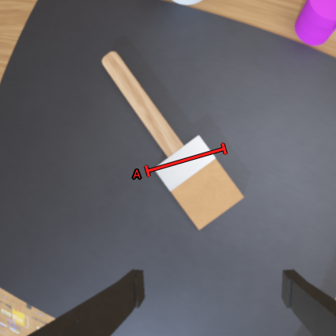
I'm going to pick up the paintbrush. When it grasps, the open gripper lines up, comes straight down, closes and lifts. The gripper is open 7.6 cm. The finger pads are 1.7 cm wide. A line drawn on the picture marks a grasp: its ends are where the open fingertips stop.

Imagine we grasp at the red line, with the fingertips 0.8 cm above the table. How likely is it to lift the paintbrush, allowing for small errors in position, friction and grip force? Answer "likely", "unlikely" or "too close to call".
likely
